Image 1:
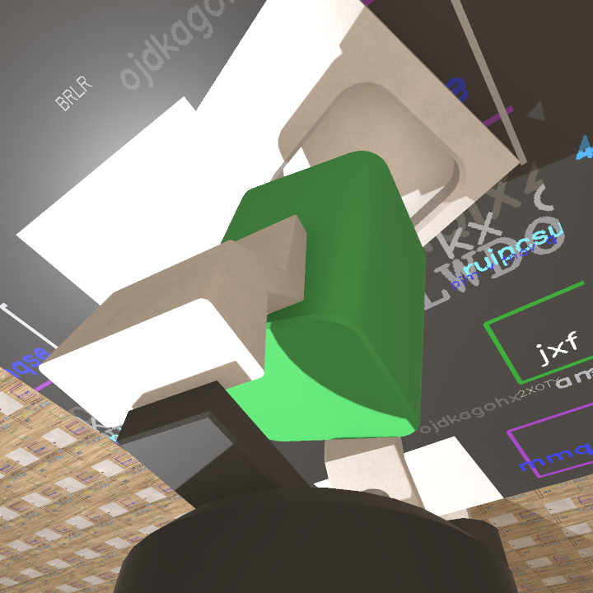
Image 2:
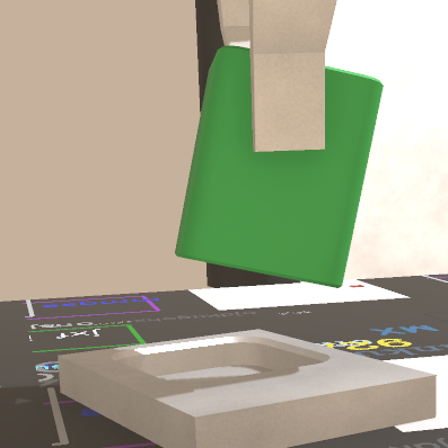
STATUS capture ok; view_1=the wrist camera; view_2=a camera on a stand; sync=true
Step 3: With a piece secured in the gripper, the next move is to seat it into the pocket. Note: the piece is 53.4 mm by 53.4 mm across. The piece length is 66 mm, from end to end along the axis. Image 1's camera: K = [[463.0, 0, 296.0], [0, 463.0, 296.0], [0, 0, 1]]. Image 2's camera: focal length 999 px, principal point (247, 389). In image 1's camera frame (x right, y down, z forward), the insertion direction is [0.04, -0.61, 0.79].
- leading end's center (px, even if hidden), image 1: (334, 231)
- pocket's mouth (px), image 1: (365, 187)
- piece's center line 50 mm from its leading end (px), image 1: (307, 344)
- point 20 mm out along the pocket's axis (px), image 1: (369, 210)
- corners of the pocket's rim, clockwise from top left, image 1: (362, 74), (473, 177), (367, 272), (262, 196)
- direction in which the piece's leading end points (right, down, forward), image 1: [0.21, -0.73, 0.65]
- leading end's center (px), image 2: (254, 271)
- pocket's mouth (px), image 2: (218, 356)
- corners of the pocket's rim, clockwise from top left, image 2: (106, 354), (248, 335), (337, 359), (180, 383)
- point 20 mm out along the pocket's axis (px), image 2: (216, 299)
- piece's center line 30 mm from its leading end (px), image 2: (271, 183)
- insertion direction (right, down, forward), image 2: [0.03, 0.97, 0.23]
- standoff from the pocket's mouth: 29.2 mm
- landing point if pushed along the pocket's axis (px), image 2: (256, 356)
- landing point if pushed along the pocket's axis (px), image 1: (332, 194)

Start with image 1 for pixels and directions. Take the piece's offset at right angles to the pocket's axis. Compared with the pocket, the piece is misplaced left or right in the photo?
Left

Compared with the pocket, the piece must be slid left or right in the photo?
Right

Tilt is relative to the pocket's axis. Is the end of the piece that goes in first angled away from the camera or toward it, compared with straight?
toward

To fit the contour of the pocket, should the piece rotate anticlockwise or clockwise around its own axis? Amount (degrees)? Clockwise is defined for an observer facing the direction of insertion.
anticlockwise, 24°

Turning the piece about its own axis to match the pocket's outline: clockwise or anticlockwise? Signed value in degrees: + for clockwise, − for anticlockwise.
-24

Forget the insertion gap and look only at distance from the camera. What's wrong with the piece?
Too far from the camera.

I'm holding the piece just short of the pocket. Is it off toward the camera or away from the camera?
It's off away from the camera.

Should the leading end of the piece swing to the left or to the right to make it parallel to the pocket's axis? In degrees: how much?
left, 11°

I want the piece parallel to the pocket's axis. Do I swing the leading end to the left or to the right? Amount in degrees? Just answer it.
left, 11°
